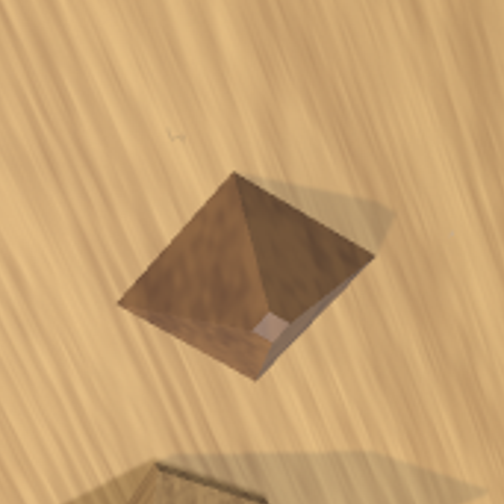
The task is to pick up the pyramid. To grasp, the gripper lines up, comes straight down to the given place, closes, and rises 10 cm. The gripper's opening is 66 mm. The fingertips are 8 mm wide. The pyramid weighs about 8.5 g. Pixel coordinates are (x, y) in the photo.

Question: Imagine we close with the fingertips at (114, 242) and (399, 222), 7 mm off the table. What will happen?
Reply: It slips out of the fingers as they lift.
